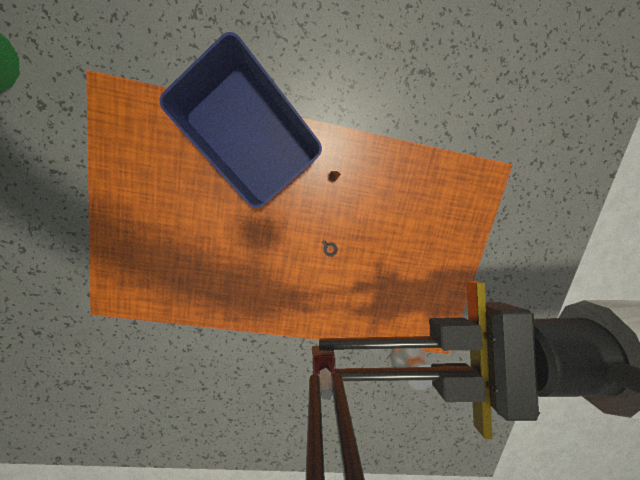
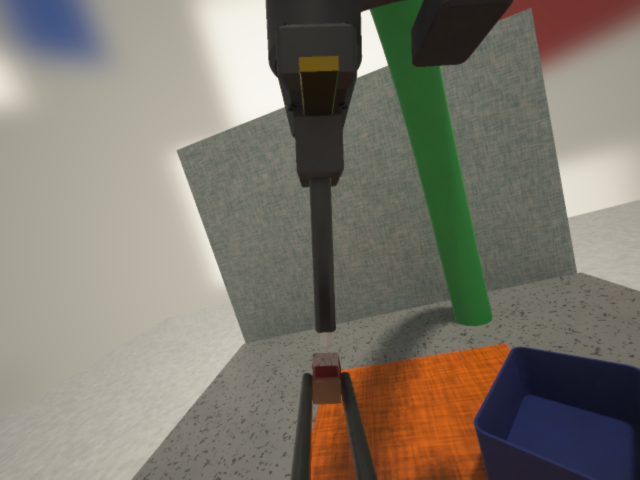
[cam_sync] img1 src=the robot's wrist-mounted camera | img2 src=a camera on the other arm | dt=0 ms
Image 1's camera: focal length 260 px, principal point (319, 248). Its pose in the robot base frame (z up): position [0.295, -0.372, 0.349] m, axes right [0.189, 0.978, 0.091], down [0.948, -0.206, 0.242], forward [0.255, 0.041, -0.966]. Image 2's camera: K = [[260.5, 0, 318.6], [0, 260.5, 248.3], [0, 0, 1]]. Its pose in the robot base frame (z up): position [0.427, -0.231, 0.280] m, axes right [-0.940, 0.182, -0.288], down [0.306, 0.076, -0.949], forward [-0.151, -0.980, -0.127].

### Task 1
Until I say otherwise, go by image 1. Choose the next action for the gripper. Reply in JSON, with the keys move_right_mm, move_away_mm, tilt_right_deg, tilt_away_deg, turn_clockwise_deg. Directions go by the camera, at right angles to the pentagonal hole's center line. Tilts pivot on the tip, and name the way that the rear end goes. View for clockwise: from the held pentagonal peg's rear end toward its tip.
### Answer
{"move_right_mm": 0.0, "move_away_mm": 0.2, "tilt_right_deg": 1, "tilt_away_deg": -1, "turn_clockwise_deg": 25}
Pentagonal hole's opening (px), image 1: (324, 368)
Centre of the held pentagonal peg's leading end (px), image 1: (324, 373)
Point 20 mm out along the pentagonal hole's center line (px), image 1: (326, 382)
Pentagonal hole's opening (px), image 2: (325, 358)
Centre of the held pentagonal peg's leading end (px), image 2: (325, 346)
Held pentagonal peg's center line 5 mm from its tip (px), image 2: (325, 337)
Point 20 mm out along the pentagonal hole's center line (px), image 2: (325, 326)
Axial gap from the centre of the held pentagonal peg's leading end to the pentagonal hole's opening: 8 mm
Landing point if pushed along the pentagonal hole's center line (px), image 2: (326, 358)
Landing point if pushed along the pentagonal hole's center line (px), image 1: (324, 368)
